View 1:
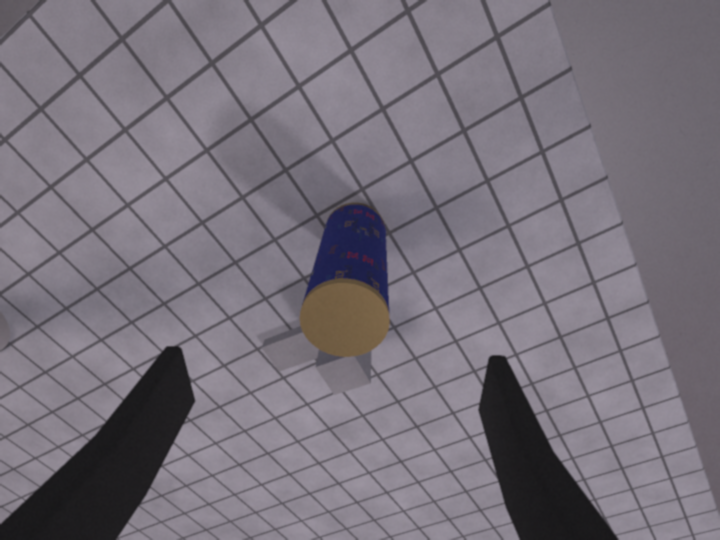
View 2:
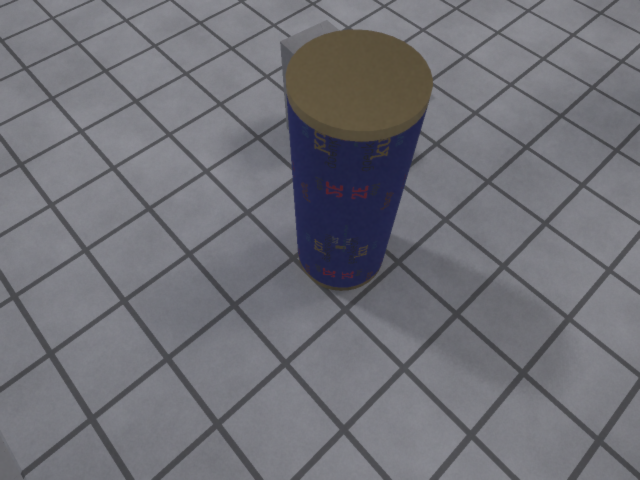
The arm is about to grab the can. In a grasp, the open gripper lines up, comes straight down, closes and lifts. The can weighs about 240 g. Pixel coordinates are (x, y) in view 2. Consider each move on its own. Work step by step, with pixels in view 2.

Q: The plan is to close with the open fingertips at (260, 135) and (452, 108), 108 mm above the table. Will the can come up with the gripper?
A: Way in: clear.
The fingers overlap it by 26 mm from their tips.
Width at the pads: 52 mm
Once gripped, the pads press on it head-on.
Weight: about 240 g
Center of mass: (347, 187), 3 mm horizontally from the middle of where it's gripped
The pads can hold that.
Answer: Yes.

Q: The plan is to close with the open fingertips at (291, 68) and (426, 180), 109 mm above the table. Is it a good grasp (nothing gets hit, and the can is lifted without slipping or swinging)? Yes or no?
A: Way in: clear.
The fingers overlap it by 25 mm from their tips.
Width at the pads: 52 mm
Once gripped, the pads press on it head-on.
Weight: about 240 g
Center of mass: (347, 187), 2 mm horizontally from the middle of where it's gripped
The pads can hold that.
Answer: Yes

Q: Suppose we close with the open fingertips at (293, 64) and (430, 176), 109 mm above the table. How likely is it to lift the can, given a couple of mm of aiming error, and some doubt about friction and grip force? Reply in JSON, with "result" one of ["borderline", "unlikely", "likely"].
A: Way in: clear.
The fingers overlap it by 25 mm from their tips.
Width at the pads: 52 mm
Once gripped, the pads press on it head-on.
Weight: about 240 g
Center of mass: (347, 187), 4 mm horizontally from the middle of where it's gripped
The pads can hold that.
Answer: {"result": "likely"}

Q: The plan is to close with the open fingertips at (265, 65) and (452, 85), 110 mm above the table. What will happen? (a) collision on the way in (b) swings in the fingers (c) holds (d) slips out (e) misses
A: Way in: clear.
The fingers overlap it by 24 mm from their tips.
They meet a corner or a slope.
That's too steep for friction to hold.
Answer: d

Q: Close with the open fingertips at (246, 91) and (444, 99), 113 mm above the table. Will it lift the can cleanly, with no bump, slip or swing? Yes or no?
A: Way in: clear.
The fingers overlap it by 21 mm from their tips.
Width at the pads: 52 mm
Once gripped, the pads press on it about 5° from head-on.
Weight: about 240 g
Center of mass: (347, 187), 13 mm horizontally from the middle of where it's gripped
The pads can hold that.
Answer: Yes

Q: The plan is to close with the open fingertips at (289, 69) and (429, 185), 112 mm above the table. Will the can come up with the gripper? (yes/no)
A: Way in: clear.
The fingers overlap it by 22 mm from their tips.
Width at the pads: 52 mm
Once gripped, the pads press on it head-on.
Weight: about 240 g
Center of mass: (347, 187), 2 mm horizontally from the middle of where it's gripped
The pads can hold that.
Answer: yes

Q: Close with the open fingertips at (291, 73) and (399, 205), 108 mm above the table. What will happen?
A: Way in: clear.
The fingers overlap it by 26 mm from their tips.
Width at the pads: 52 mm
Once gripped, the pads press on it head-on.
Weight: about 240 g
Center of mass: (347, 187), 7 mm horizontally from the middle of where it's gripped
The pads can hold that.
Answer: It's held firmly, and lifts cleanly.
